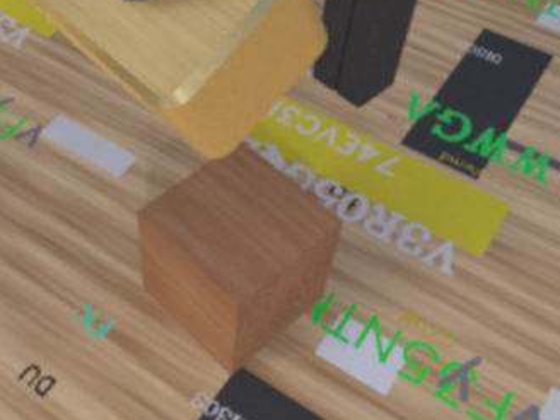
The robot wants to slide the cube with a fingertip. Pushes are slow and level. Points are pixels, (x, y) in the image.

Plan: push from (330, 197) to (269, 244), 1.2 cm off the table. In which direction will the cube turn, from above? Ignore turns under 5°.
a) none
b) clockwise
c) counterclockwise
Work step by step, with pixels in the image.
In the image, it goes mostly left.
The center of mass is at (235, 256). Projected to the push's height, it's at (234, 270).
The push's line passes through the center of mass.
Pushing left, through the center of mass, slides it with almost no turn.
Answer: a
